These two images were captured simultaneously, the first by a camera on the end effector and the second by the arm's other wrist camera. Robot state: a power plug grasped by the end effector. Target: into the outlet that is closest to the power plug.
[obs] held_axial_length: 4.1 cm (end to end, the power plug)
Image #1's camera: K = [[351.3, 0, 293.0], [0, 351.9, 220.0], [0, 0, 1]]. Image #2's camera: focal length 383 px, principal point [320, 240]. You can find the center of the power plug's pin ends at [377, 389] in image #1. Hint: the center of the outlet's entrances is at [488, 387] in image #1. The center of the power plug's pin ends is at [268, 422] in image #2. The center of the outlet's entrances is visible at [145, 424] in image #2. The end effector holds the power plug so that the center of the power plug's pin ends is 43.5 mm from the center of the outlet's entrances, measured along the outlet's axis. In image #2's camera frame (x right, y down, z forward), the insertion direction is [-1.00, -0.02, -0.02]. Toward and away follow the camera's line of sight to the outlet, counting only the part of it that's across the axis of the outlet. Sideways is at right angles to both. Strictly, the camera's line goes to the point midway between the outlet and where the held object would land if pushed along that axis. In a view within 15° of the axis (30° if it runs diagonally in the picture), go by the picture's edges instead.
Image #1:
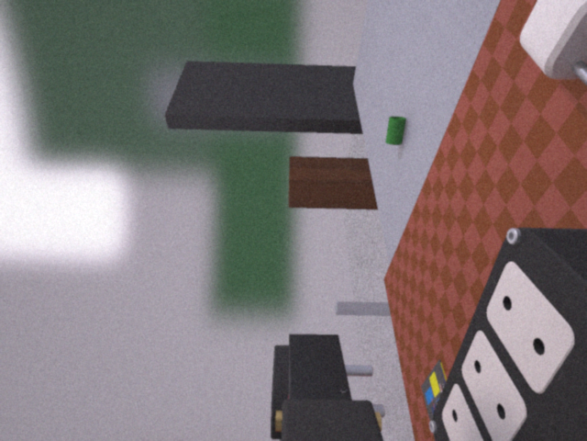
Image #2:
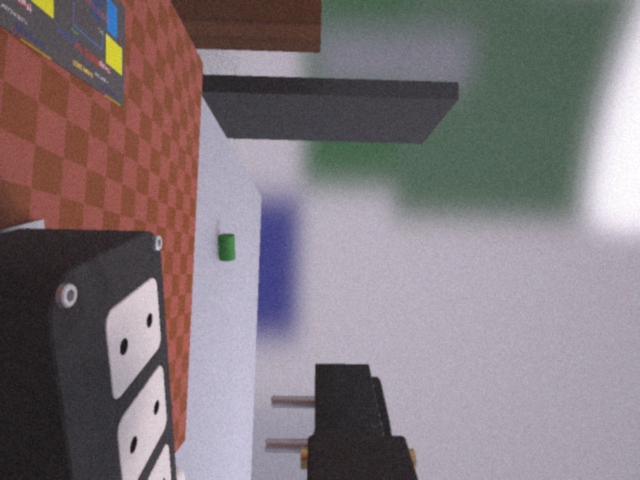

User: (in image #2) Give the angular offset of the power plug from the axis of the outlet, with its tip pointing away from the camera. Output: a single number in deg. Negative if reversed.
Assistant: 0
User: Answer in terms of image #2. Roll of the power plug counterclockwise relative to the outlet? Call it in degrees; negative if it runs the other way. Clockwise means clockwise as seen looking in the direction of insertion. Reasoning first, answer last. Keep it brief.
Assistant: Across its tip, its midline runs from [264, 450] to [271, 397]
Matched to the outlet, that would run from [264, 446] to [271, 401]
So it's rolled about 9° counterclockwise
So: +9
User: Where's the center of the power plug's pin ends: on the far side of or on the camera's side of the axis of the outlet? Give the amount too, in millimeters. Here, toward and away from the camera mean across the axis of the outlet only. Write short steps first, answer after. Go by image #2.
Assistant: Image #2: tip at [268, 422], outlet at [145, 424]
Image #1: tip at [377, 389], outlet at [488, 387]
Let g be the gap along the axis, d the offset away from image #2's camera, and s the offset downward in image #2
s ≈ -1.3 mm
In image #2 it looks 40.3 mm out along the axis: 0.94 g + 0.35 d = 40.3
In image #1 it looks 1.2 mm across the axis (down is positive): -1.0 d + 0.09 s = 1.2
Solving: g = 43.4 mm, d = -1.3 mm
So: Camera's side, 1.3 mm
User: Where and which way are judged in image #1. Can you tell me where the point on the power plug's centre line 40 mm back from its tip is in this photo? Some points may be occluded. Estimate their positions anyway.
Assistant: [275, 388]
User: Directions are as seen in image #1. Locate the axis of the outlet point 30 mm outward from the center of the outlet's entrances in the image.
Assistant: [412, 386]
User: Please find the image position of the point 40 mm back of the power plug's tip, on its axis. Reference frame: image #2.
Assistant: [379, 423]
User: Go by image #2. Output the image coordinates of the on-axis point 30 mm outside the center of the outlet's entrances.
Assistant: [230, 425]
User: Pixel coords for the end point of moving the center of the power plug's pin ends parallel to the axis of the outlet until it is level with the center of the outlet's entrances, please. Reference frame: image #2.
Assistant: [145, 420]
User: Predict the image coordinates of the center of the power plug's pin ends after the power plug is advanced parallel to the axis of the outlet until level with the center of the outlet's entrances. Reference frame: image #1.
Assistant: [487, 390]
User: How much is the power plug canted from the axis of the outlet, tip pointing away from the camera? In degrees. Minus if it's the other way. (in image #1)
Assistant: 0
